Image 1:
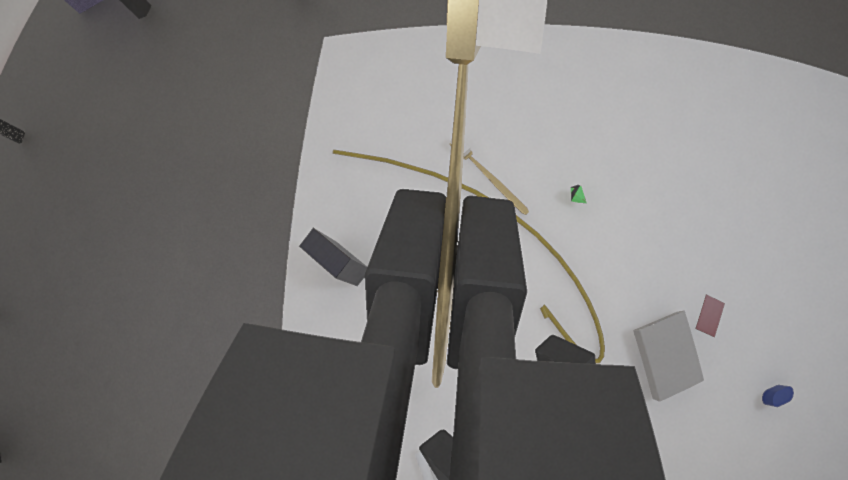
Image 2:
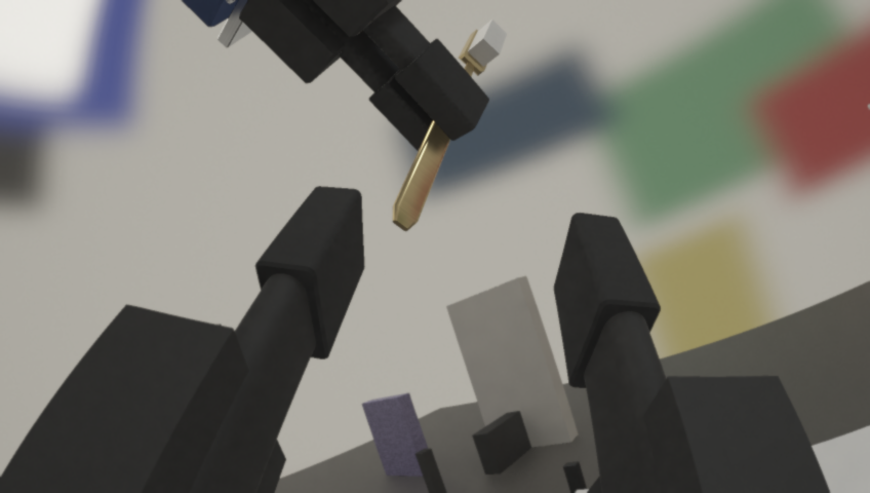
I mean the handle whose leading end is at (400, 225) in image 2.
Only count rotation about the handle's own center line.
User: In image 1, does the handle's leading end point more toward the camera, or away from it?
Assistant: away

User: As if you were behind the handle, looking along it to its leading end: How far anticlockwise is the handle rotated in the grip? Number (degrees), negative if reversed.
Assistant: -5.3

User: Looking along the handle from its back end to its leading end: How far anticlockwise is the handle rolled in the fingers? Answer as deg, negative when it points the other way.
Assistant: -5.3

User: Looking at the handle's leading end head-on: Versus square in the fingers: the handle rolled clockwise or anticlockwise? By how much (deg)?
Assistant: anticlockwise, 5.3°
